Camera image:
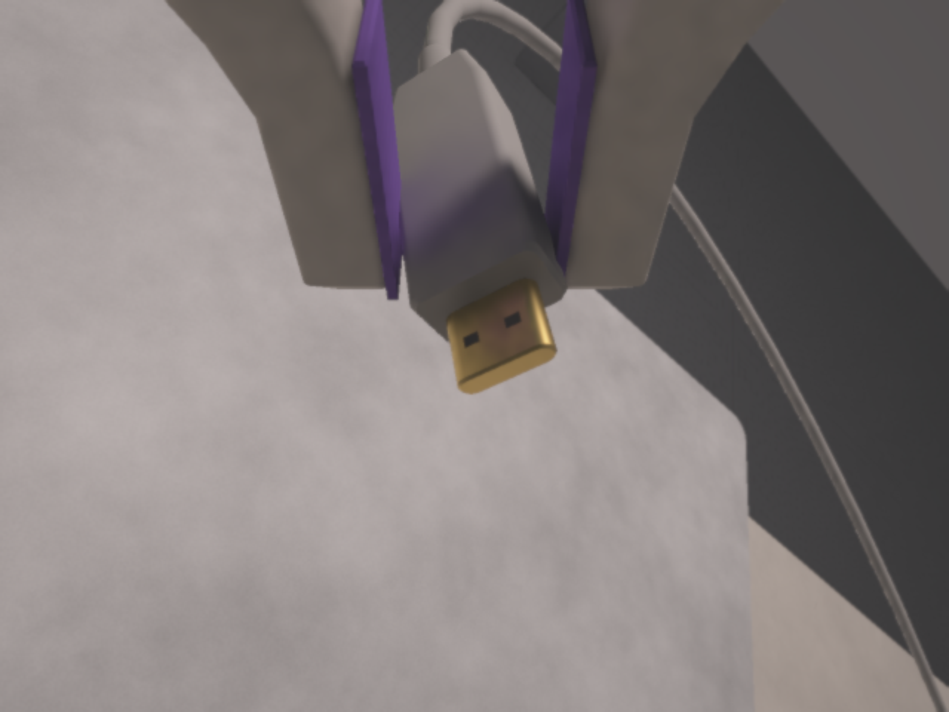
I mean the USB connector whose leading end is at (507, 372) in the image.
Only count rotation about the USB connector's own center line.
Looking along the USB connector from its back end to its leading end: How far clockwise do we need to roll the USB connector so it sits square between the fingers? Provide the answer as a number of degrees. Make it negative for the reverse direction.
-29.1
